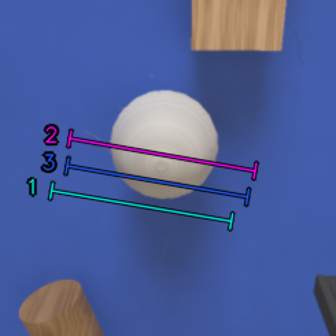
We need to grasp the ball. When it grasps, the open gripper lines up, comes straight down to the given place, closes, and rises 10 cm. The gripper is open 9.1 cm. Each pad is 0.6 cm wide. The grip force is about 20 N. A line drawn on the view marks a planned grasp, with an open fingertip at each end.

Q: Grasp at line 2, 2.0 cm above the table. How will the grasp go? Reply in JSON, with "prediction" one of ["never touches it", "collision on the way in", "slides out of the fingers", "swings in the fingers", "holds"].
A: {"prediction": "holds"}
